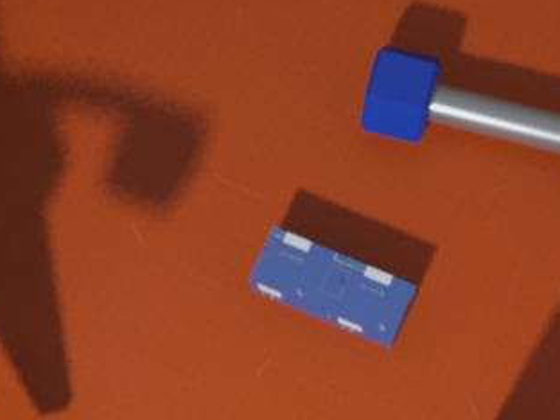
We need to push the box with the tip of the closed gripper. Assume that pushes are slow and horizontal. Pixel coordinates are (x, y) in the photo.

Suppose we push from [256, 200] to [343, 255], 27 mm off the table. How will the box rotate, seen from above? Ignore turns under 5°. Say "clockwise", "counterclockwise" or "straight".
straight
